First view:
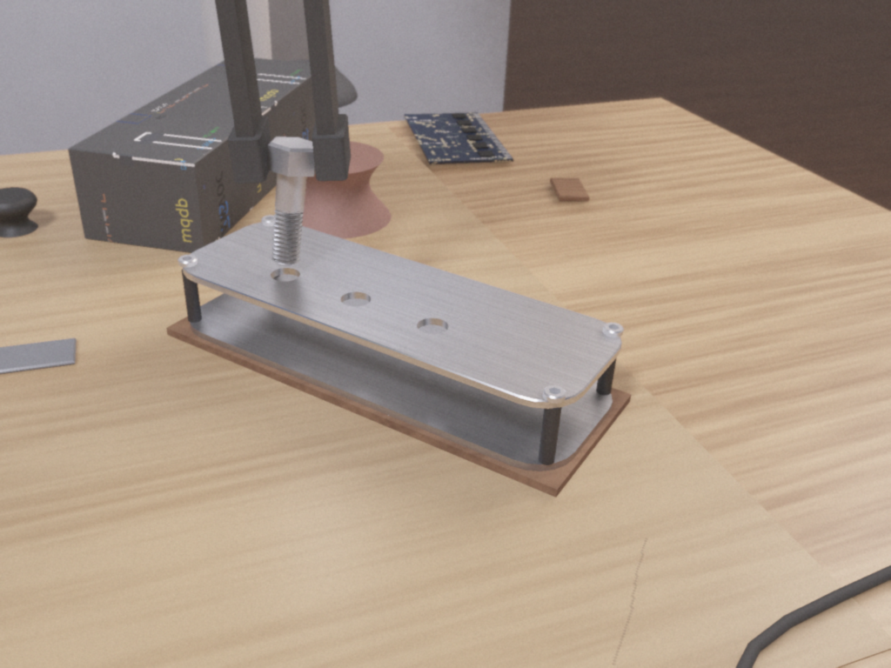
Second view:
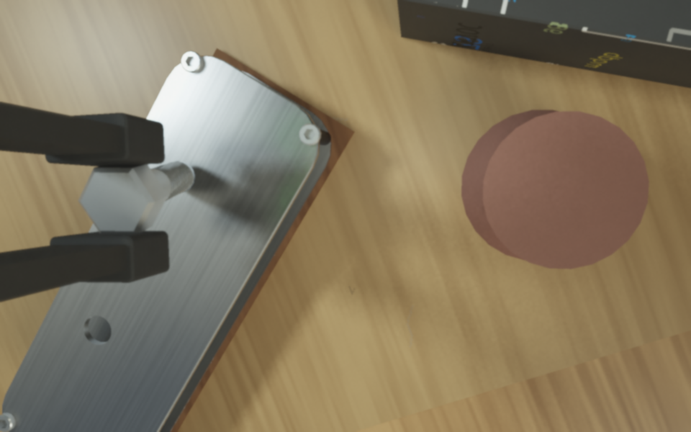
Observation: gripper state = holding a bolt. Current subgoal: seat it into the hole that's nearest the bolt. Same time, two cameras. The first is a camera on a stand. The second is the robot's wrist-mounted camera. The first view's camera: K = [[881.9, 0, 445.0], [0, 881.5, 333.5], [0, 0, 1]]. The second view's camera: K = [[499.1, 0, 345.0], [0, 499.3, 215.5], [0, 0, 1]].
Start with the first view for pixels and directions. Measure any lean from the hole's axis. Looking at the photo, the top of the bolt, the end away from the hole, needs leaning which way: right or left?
left
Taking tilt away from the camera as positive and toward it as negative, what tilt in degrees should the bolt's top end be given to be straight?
-5.0°
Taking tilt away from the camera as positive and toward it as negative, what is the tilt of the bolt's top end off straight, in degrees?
+5.0°
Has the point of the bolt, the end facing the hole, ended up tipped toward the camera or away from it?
Toward the camera
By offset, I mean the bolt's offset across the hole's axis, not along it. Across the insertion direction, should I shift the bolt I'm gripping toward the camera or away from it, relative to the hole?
I should shift it toward the camera.
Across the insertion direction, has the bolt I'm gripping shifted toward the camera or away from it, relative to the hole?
It has shifted away from the camera.
